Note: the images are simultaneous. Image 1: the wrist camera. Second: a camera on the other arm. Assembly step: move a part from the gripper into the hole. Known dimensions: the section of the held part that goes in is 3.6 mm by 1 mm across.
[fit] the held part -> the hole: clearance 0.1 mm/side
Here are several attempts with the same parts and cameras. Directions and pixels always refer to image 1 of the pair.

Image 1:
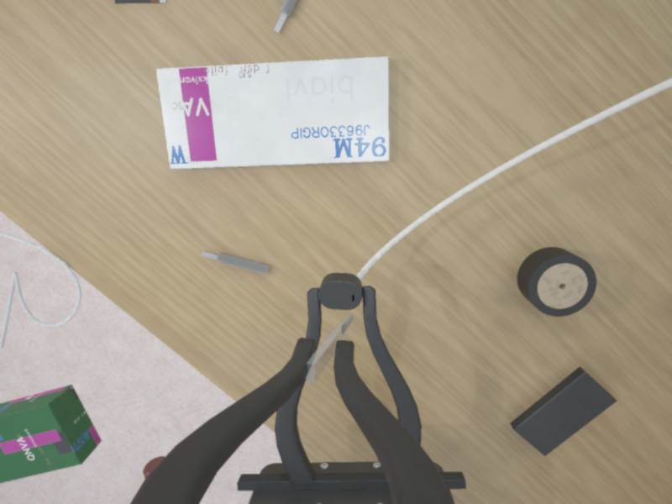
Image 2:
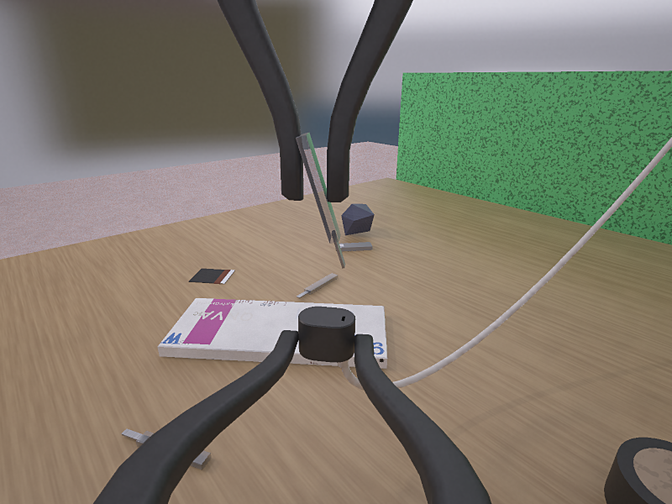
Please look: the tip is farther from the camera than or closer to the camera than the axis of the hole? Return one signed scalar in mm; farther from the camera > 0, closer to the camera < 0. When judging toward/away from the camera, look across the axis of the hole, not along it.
+1.3

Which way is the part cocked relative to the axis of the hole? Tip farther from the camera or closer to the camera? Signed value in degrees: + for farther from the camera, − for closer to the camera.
-4

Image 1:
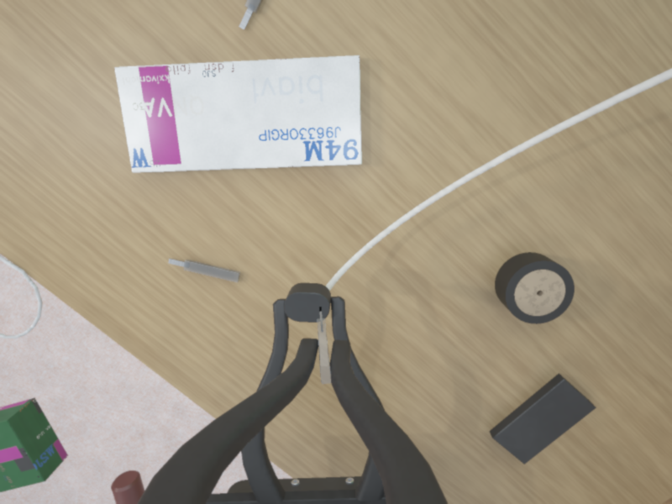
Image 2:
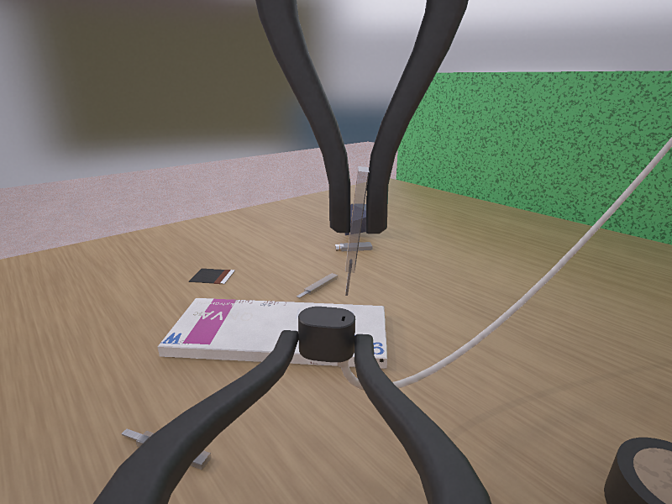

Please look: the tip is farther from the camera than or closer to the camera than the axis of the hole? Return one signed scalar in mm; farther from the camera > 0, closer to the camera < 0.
-2.0

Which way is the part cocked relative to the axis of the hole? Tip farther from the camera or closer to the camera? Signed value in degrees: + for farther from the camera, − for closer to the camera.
-2

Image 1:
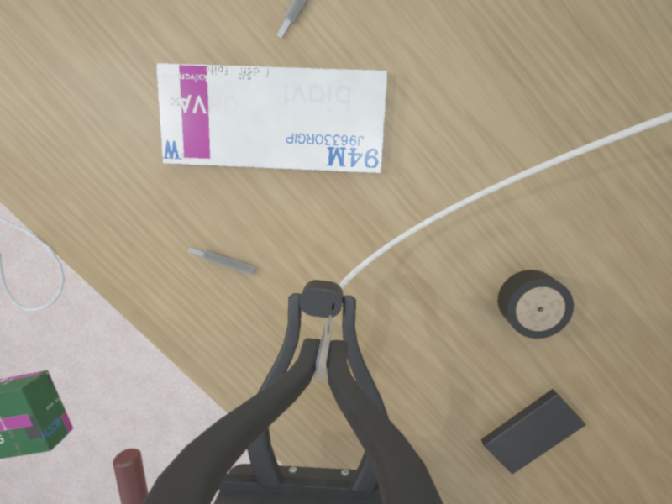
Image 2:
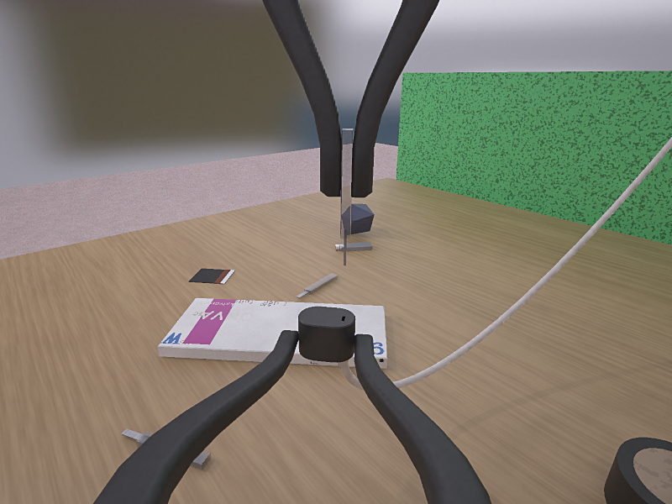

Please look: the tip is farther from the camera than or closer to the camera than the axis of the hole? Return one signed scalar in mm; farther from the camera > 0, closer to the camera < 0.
-2.4

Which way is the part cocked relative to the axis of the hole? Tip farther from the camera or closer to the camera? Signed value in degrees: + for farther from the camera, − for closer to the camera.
0
